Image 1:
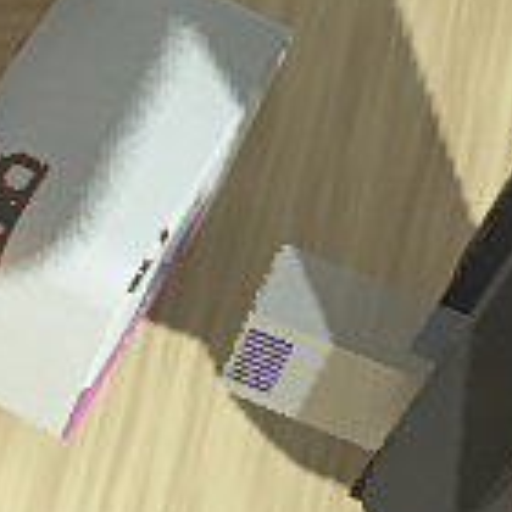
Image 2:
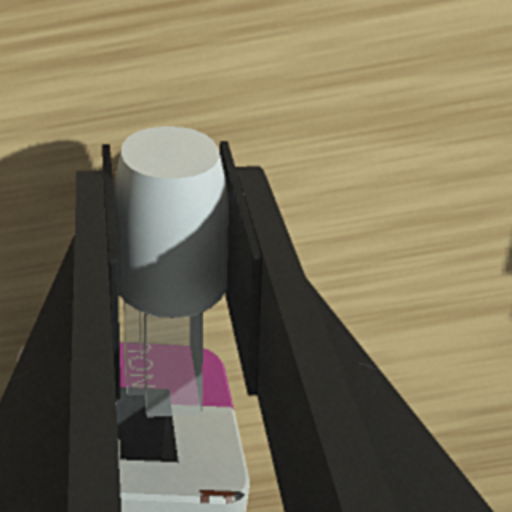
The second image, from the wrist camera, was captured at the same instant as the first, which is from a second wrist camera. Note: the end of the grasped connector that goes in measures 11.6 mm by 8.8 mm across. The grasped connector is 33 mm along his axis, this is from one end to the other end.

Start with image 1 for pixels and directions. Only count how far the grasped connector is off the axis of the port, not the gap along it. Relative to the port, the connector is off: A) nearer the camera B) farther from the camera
A
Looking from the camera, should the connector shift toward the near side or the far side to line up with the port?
Far side
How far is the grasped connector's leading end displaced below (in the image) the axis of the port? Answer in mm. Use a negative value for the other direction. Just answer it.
1
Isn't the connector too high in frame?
No
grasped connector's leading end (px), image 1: (247, 316)
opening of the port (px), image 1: (166, 257)
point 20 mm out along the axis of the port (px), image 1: (395, 377)
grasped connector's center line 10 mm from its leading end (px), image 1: (370, 366)
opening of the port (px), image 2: (145, 422)
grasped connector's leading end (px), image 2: (169, 380)
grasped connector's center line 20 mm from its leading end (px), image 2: (169, 246)
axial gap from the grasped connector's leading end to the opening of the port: 8 mm
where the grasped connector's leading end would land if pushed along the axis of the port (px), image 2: (163, 431)
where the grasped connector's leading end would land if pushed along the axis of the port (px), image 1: (158, 269)
